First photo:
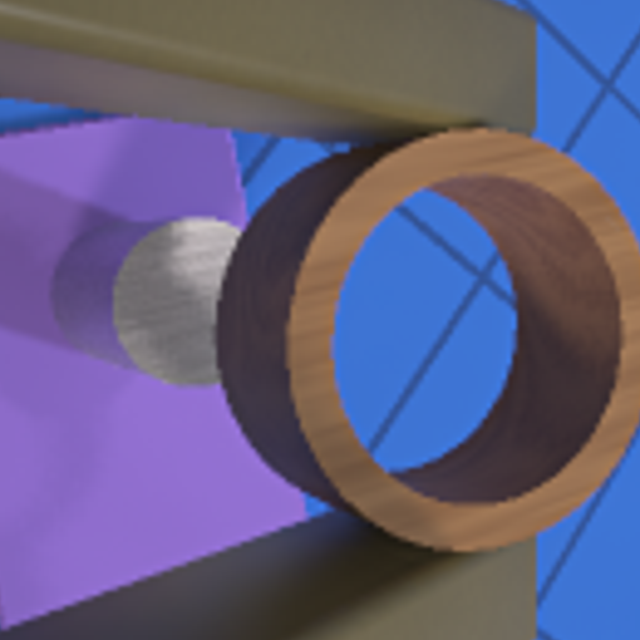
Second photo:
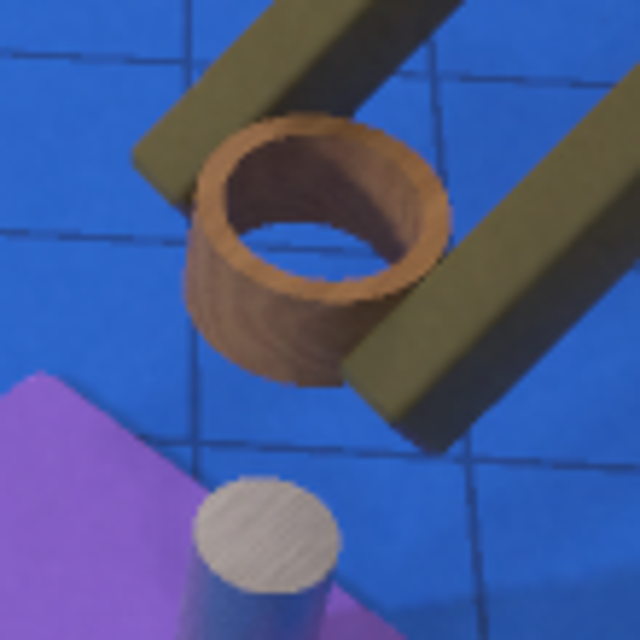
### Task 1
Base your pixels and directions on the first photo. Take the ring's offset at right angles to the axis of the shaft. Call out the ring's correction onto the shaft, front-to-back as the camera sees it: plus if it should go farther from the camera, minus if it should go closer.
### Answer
-1.8 mm
